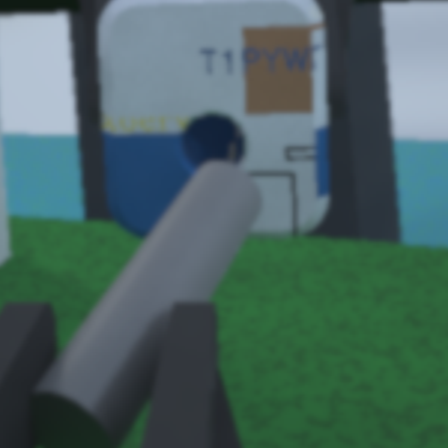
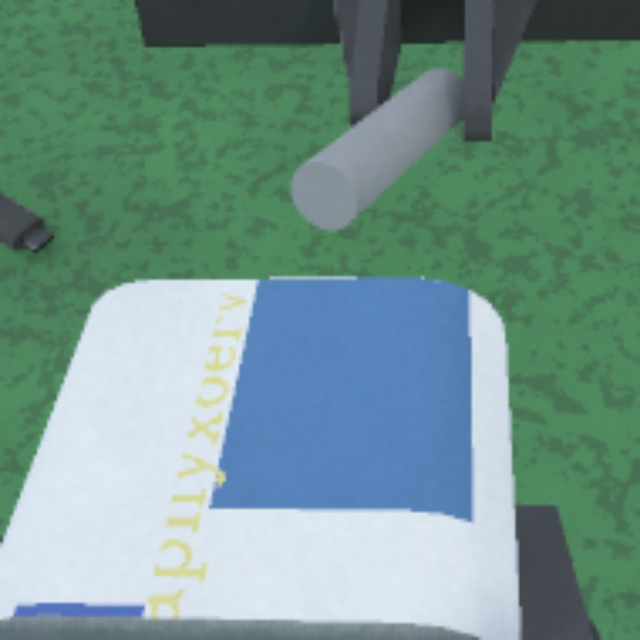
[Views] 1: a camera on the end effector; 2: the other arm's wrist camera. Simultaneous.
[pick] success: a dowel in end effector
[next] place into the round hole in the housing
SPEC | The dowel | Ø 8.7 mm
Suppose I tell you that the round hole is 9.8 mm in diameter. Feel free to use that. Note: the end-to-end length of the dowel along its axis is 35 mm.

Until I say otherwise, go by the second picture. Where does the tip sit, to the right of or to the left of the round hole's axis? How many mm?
3.3 mm left

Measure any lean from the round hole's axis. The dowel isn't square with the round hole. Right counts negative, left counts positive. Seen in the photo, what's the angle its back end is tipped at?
-24°

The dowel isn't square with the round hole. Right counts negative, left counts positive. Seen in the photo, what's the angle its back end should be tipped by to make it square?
24°

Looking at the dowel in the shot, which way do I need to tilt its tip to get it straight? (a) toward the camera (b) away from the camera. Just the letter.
b

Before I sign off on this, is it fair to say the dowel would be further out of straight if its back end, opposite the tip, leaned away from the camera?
Yes

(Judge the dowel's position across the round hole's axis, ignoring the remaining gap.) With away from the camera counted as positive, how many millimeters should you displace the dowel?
3.2 mm

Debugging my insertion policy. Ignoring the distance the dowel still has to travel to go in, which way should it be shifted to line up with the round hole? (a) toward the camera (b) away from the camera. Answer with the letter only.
b
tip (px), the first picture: (227, 193)
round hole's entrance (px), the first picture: (212, 146)
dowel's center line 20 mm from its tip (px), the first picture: (150, 309)
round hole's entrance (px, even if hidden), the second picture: (321, 443)
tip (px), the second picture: (323, 196)
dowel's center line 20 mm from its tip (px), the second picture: (397, 134)
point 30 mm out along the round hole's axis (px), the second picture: (348, 224)
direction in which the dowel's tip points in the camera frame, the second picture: [-0.43, 0.37, -0.82]
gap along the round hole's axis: 30.8 mm
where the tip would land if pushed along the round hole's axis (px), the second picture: (288, 418)
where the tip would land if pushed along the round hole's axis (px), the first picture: (229, 121)

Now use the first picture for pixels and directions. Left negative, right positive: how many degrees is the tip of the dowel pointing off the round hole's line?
20°
